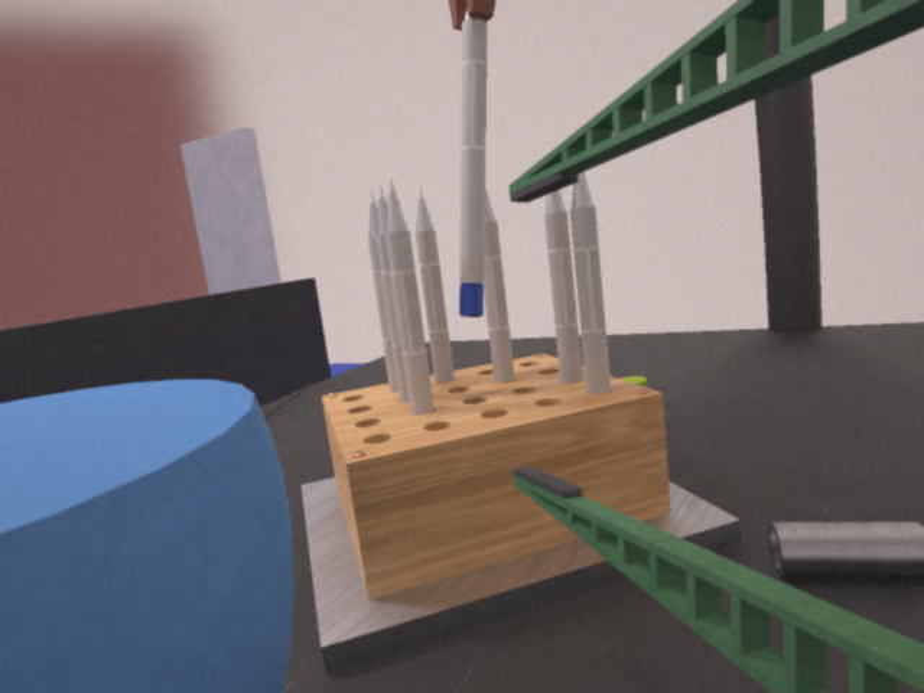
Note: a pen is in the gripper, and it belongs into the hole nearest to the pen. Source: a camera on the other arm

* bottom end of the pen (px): (471, 316)
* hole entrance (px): (474, 400)
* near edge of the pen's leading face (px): (471, 317)
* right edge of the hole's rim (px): (487, 399)
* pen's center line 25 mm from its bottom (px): (472, 259)
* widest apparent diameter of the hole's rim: 25 px
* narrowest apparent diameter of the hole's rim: 7 px
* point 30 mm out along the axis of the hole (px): (466, 337)
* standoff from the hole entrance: 40 mm
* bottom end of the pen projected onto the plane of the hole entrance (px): (482, 404)
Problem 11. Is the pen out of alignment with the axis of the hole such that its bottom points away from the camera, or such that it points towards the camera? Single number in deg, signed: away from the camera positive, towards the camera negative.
-6
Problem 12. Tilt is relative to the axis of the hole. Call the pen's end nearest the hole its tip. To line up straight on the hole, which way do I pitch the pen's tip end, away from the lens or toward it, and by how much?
Away from the lens, 6°
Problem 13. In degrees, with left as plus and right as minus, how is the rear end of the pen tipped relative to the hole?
-8°
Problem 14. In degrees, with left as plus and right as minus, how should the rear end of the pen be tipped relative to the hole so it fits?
+8°
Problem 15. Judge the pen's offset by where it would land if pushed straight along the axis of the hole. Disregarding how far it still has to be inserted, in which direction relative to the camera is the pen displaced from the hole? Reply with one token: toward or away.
toward
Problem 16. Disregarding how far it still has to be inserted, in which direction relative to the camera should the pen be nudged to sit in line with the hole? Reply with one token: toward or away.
away
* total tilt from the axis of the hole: 10°
